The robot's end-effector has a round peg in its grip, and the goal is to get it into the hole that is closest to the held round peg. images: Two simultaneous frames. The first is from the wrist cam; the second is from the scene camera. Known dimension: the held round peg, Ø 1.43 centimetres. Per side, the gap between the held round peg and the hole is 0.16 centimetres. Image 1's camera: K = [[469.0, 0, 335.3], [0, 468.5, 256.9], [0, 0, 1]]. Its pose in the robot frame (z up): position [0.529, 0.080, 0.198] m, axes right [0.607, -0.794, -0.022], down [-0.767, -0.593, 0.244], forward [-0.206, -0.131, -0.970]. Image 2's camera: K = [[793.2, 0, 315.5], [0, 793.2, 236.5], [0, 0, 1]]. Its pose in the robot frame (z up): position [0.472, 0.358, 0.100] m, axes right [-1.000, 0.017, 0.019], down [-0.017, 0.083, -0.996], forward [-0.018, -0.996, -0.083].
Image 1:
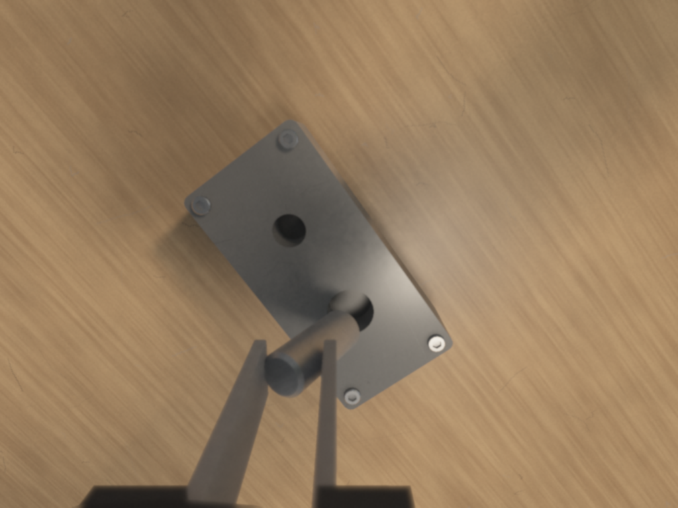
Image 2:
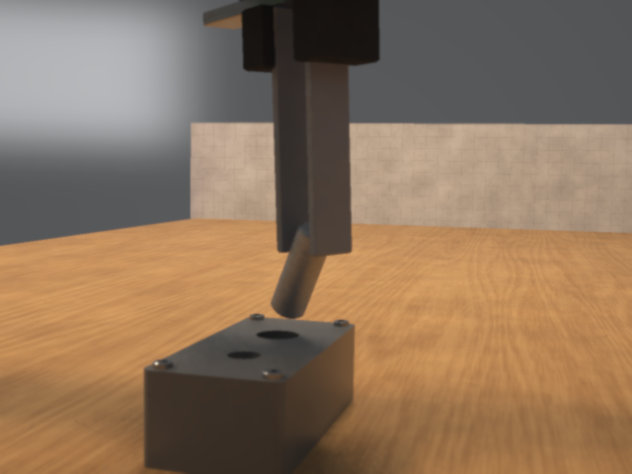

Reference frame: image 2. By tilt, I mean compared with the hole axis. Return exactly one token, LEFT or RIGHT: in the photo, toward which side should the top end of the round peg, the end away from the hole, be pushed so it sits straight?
LEFT

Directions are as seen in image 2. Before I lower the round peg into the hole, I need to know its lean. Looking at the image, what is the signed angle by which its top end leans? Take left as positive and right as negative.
-17°

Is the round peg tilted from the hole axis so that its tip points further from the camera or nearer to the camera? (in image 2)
further

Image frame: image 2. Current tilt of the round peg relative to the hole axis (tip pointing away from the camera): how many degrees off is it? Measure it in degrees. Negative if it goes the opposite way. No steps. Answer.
22

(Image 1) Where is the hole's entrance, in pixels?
(350, 311)

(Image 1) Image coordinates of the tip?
(342, 328)

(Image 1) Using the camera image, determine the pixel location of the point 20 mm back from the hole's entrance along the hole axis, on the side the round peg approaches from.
(351, 333)

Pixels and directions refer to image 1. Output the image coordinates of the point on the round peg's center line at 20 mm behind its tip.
(313, 351)

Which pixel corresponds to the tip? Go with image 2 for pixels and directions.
(286, 310)

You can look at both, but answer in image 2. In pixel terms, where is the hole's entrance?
(277, 334)

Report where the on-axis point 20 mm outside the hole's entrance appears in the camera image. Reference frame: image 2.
(278, 285)

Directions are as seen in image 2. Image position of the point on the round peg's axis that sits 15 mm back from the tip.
(298, 279)

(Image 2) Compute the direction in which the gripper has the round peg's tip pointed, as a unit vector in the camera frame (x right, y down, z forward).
[-0.32, 0.85, 0.42]

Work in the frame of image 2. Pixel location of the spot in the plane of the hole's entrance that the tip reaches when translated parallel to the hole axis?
(286, 335)

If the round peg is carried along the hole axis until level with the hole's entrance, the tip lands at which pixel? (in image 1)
(342, 317)
